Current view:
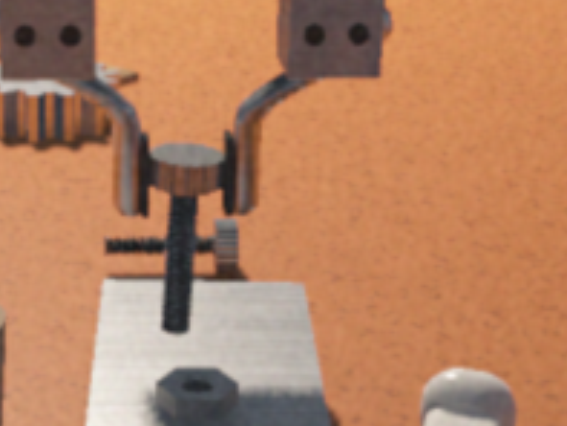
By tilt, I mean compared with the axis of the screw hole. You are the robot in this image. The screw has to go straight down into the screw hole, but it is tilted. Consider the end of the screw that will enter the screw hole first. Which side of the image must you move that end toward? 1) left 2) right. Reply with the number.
2

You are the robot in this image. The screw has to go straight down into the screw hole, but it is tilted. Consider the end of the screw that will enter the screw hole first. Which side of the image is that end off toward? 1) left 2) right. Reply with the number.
1

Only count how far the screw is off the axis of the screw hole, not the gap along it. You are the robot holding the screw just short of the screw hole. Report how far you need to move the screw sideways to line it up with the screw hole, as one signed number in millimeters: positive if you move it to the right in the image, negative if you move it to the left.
+4.5 mm

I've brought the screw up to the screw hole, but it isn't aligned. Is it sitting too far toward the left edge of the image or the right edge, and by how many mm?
The left edge, 4.5 mm

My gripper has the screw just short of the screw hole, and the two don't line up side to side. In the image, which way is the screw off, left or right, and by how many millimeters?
Left, 4.5 mm

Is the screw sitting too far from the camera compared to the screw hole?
Yes

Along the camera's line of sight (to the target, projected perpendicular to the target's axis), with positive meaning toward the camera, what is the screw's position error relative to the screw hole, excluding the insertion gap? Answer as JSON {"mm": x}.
{"mm": -3.1}

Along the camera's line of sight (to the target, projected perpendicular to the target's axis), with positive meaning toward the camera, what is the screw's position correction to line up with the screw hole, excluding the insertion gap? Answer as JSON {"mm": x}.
{"mm": 3.1}
